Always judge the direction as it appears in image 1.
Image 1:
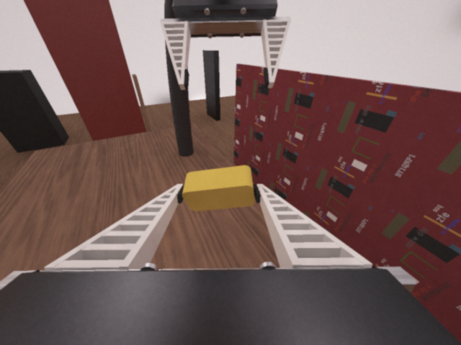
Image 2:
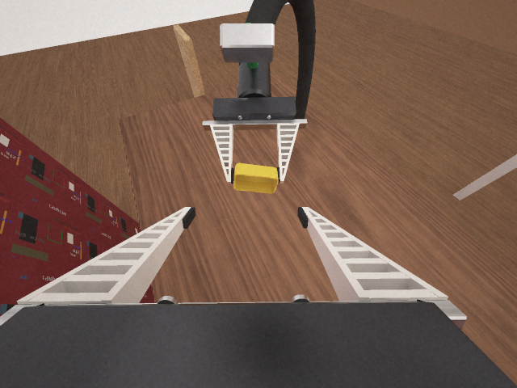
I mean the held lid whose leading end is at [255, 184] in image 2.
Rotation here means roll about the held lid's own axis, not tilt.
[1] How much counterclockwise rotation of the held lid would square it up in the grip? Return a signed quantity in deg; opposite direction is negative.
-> -10
